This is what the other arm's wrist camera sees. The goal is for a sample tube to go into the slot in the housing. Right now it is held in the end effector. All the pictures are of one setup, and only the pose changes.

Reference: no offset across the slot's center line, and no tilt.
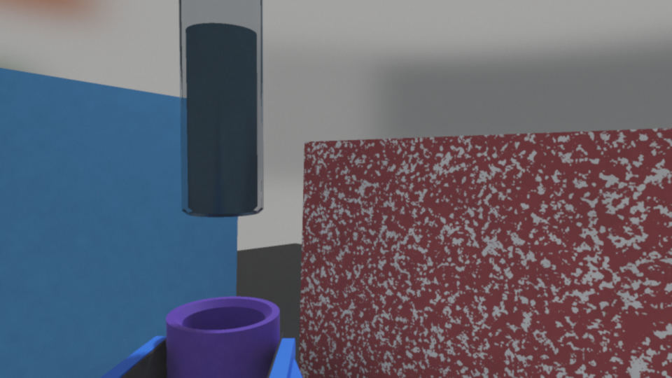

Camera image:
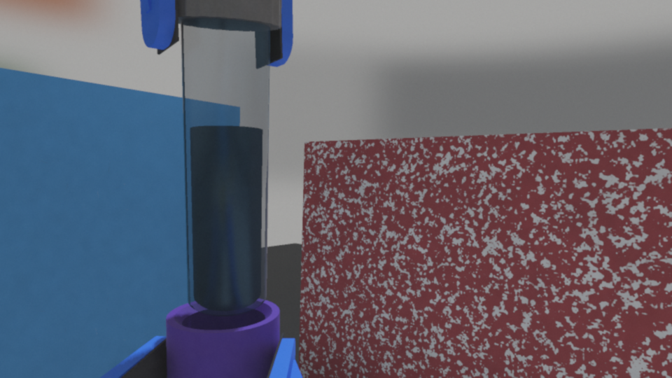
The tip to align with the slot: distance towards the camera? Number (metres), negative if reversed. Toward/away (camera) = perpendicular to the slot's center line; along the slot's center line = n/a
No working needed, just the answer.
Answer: 0.0028
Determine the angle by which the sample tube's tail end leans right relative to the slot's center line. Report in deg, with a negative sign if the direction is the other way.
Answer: 0.1
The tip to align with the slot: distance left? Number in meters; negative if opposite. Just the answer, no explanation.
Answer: 0.0010
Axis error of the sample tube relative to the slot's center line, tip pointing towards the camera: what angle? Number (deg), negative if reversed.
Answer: -9.0

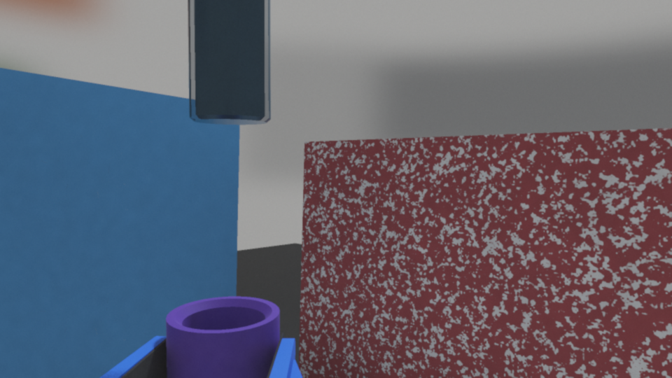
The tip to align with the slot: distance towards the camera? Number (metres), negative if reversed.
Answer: 0.0012
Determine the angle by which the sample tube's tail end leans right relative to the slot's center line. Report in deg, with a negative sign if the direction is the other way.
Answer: 0.0
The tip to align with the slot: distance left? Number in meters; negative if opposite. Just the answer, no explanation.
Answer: 0.0022
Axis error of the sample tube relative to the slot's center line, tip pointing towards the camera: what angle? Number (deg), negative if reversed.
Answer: 0.0

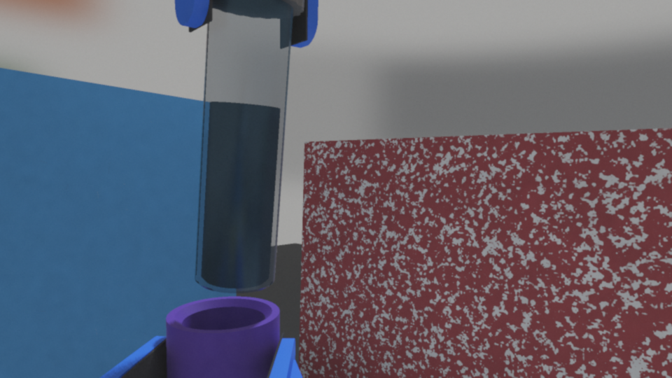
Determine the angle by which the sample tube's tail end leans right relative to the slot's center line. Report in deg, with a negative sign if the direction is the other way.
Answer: 3.6
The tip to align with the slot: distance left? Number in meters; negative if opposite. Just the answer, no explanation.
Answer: 0.0031
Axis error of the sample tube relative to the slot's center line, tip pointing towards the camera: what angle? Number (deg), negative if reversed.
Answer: -3.6

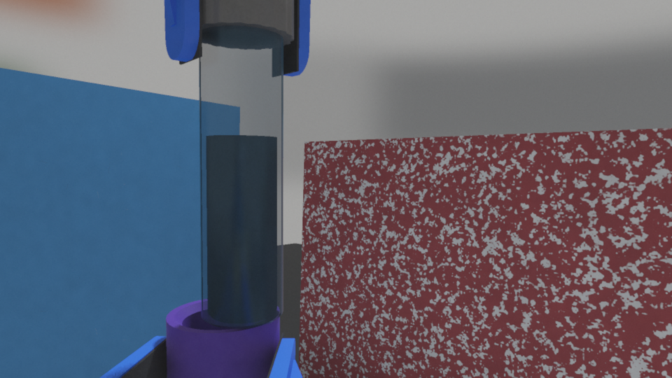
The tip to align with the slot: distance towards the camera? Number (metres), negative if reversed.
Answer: -0.0042
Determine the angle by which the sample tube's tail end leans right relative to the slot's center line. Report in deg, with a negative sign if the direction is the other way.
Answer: 0.1
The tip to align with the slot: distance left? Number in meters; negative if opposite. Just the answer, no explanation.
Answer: 0.0051
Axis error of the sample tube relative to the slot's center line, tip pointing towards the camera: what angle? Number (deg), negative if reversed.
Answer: 0.0

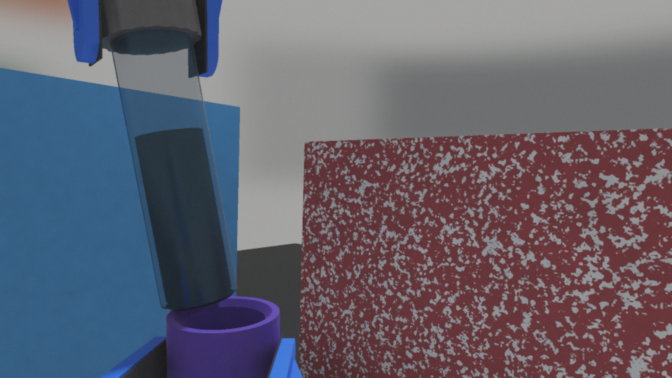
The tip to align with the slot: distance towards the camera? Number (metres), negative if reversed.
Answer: 0.0079
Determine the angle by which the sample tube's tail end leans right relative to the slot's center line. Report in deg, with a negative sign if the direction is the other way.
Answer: -9.4
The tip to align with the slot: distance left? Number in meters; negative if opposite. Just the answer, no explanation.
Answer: -0.0068

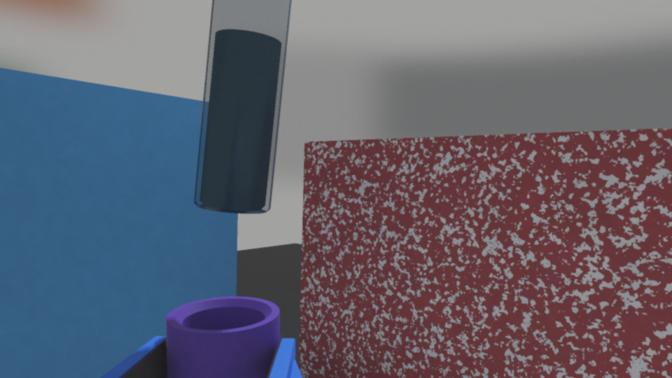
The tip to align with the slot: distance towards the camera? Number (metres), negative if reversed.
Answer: 0.0063
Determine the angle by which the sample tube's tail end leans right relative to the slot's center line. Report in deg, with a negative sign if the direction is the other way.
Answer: 5.8
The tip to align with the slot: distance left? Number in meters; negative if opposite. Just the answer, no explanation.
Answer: 0.0025

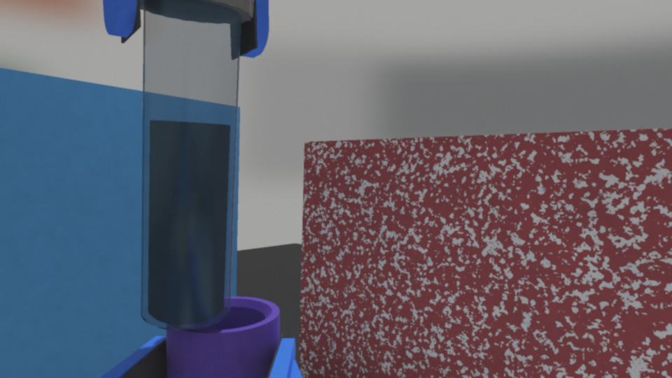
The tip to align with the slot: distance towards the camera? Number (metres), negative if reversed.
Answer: -0.0081
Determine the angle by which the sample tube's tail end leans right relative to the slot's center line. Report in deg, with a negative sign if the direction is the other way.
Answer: 2.2
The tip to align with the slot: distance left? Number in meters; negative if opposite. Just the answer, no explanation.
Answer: -0.0100
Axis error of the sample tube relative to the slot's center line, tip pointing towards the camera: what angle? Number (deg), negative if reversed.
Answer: -5.2
